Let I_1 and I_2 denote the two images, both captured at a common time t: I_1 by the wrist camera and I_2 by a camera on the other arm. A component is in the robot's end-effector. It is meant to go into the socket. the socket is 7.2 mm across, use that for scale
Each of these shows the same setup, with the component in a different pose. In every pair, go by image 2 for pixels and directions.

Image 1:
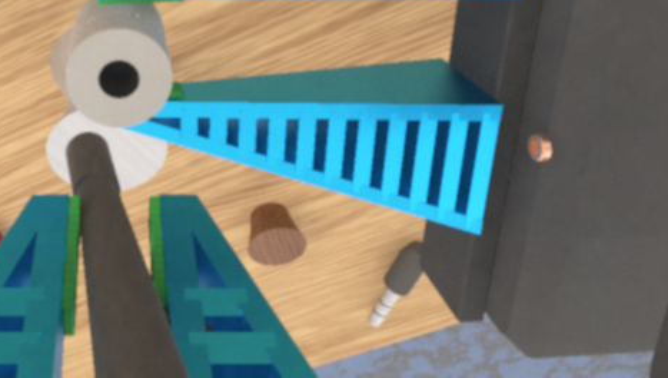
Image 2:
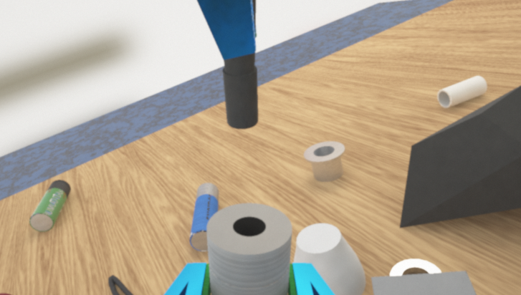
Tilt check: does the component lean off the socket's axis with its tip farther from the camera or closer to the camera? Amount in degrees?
9 degrees farther
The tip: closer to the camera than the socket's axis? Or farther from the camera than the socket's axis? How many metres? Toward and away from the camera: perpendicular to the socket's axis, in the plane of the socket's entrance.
0.0047 m farther
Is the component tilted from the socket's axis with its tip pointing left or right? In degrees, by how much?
2 degrees right
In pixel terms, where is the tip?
(242, 121)
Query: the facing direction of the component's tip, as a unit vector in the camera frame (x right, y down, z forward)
[0.04, 0.80, 0.60]

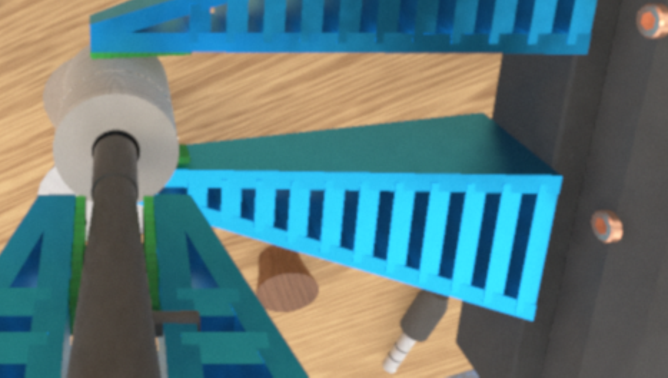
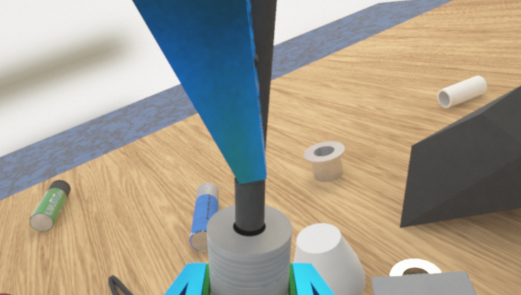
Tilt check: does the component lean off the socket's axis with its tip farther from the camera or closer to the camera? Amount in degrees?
0 degrees
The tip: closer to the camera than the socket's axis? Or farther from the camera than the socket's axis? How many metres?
0.0001 m farther
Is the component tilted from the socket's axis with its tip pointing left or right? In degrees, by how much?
0 degrees
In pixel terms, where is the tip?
(249, 222)
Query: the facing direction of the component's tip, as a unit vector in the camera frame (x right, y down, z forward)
[0.00, 0.89, 0.47]

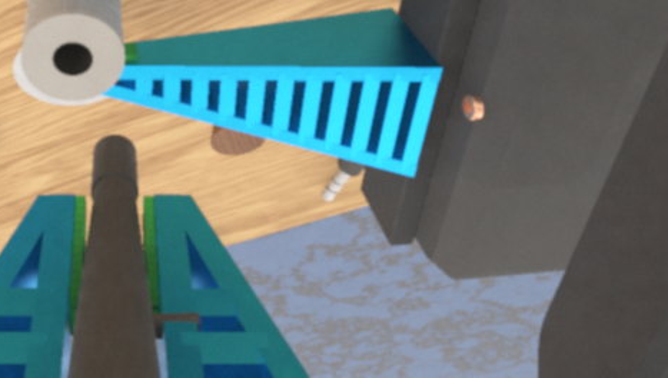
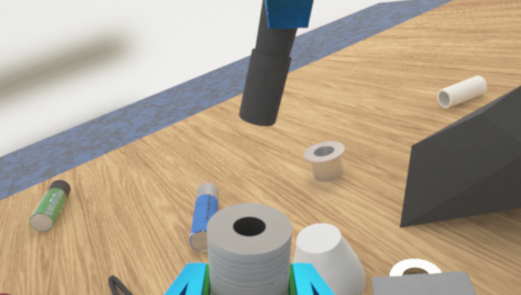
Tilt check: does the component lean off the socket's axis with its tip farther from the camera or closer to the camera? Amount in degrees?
2 degrees closer
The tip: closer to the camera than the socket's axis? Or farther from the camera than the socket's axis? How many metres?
0.0065 m closer
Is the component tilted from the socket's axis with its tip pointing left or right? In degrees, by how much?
12 degrees left
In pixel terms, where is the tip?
(256, 119)
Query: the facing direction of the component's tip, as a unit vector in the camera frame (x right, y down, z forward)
[-0.20, 0.88, 0.43]

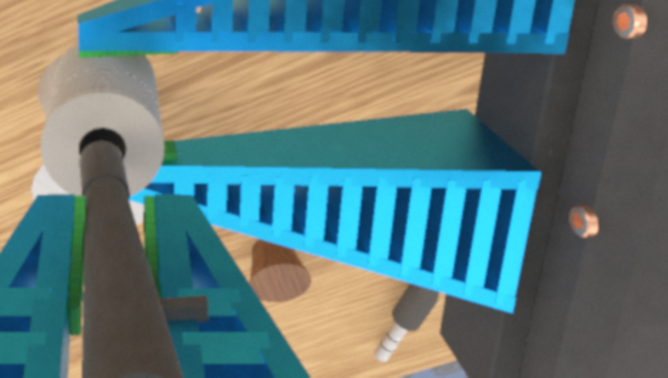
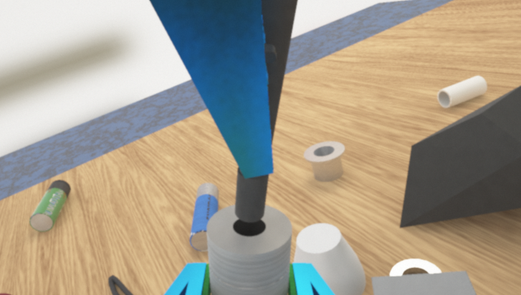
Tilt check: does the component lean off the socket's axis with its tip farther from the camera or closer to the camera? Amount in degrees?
5 degrees farther
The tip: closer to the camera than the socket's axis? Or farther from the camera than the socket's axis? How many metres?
0.0002 m farther
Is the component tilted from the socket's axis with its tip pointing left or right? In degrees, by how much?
4 degrees left
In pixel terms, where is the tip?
(249, 213)
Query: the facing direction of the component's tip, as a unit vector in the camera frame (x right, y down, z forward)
[-0.07, 0.84, 0.54]

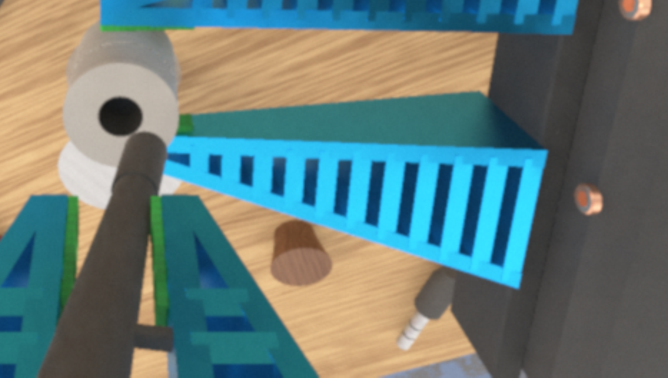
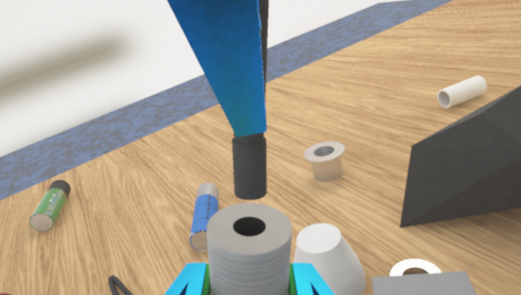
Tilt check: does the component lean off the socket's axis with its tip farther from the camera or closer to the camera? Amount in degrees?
7 degrees closer
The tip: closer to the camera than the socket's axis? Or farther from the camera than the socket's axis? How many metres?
0.0041 m closer
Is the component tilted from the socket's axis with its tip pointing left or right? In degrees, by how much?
2 degrees right
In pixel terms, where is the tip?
(250, 193)
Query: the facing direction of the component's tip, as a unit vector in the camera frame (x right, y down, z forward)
[0.03, 0.94, 0.35]

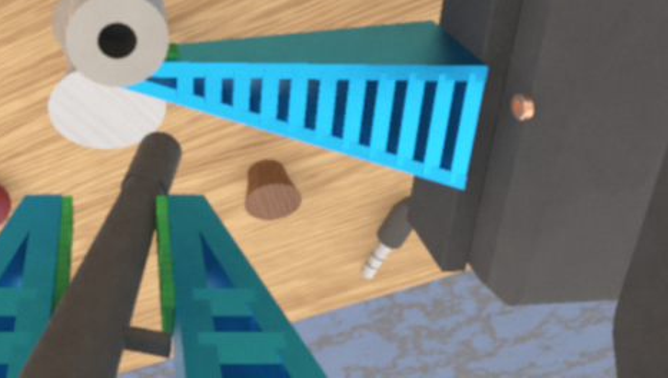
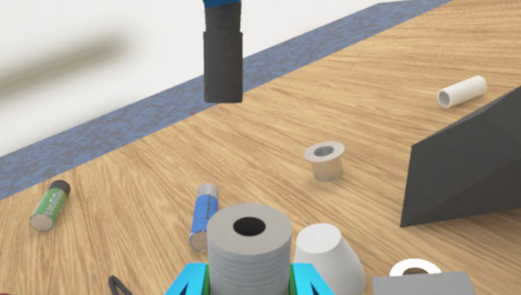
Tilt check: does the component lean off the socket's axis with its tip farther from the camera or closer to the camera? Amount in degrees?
15 degrees closer
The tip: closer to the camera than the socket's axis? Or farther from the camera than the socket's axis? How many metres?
0.0061 m closer
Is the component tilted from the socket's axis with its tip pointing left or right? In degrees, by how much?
1 degree left
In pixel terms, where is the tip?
(223, 102)
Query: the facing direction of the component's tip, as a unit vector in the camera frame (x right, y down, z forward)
[-0.01, 0.98, 0.22]
